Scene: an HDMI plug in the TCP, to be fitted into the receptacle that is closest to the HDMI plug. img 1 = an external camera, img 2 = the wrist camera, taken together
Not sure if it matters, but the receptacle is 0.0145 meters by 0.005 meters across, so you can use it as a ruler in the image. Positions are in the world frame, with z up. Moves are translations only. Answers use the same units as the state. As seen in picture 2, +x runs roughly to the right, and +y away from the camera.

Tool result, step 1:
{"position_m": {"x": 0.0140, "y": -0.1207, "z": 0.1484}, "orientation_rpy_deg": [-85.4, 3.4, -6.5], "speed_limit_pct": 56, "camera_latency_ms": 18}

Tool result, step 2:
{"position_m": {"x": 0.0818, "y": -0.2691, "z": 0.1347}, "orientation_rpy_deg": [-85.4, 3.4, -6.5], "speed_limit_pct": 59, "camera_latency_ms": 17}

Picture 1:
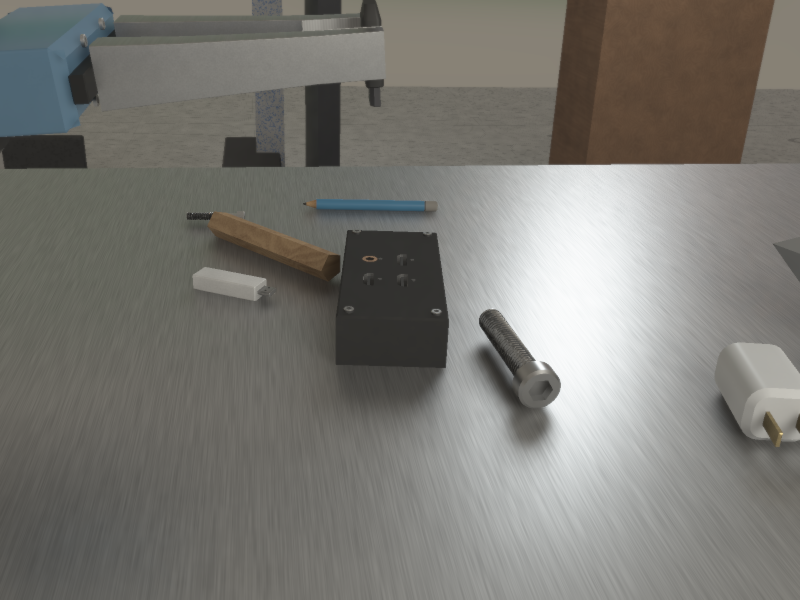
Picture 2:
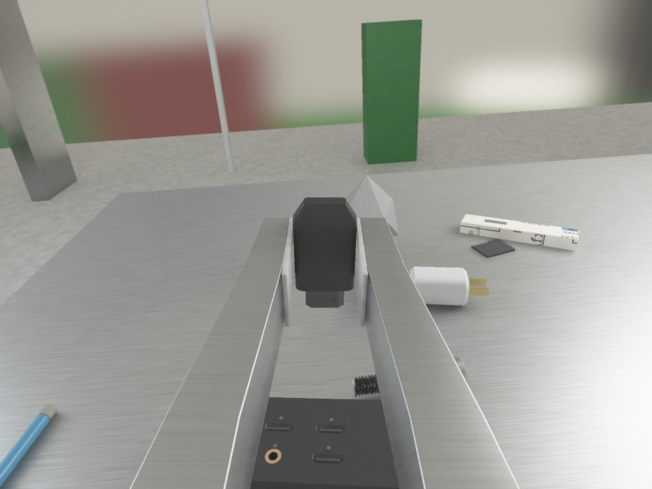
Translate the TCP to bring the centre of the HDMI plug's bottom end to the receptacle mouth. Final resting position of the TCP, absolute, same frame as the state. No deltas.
{"x": 0.0782, "y": -0.2690, "z": 0.0493}
